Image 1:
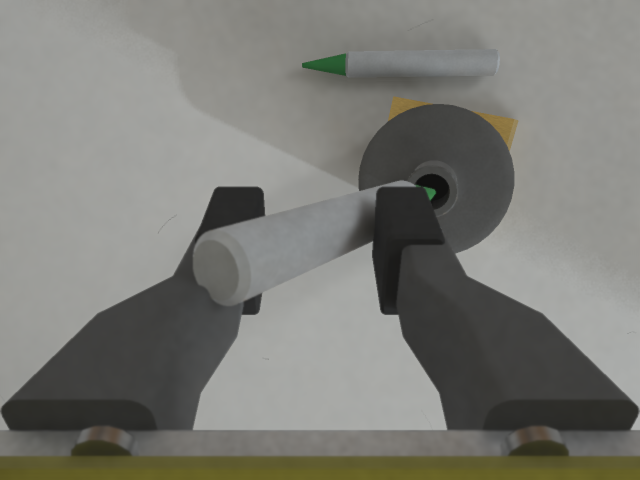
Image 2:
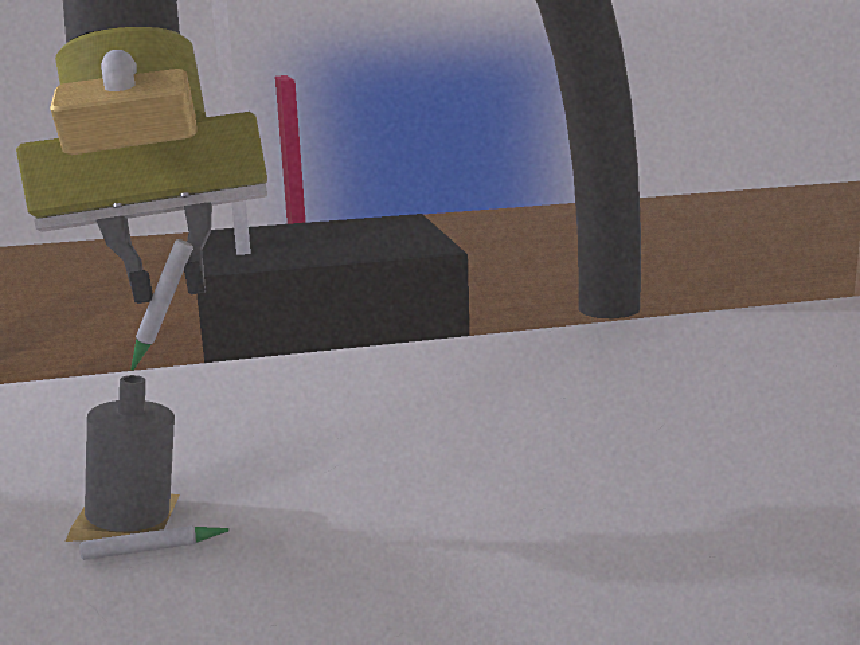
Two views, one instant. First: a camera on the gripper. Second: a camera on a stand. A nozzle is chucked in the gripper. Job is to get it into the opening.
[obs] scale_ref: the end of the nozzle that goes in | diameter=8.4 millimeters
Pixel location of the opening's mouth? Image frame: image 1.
(431, 192)

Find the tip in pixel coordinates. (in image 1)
(432, 192)

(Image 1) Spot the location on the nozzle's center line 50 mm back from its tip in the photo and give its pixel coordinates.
(323, 231)

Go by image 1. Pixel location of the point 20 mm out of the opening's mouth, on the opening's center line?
(428, 204)

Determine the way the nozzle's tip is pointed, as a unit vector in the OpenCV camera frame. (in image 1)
[0.54, -0.21, 0.82]

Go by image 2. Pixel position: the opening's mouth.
(132, 379)

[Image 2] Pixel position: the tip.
(132, 369)

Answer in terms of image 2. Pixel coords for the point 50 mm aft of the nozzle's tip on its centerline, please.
(167, 285)

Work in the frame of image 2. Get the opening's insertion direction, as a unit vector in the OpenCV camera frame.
[-0.13, 0.95, 0.29]

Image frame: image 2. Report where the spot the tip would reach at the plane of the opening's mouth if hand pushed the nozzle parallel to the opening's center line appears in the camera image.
(131, 380)

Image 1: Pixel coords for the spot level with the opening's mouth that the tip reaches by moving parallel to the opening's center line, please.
(432, 189)

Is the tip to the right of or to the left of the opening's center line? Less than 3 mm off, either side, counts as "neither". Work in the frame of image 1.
neither

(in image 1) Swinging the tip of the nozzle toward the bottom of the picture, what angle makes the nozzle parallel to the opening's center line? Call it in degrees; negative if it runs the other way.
+0.7

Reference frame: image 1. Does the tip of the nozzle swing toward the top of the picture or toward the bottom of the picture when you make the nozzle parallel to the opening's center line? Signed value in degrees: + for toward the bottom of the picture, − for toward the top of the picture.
+0.7

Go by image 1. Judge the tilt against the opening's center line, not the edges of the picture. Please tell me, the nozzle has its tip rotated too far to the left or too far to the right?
Too far to the right.

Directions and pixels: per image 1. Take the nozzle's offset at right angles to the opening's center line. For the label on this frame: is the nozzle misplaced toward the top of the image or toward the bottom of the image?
Top

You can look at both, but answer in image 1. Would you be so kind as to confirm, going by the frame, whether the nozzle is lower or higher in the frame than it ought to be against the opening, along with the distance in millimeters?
Higher, 1 mm

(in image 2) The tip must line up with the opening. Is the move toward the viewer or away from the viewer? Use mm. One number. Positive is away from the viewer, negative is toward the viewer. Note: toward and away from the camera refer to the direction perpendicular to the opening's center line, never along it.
+1
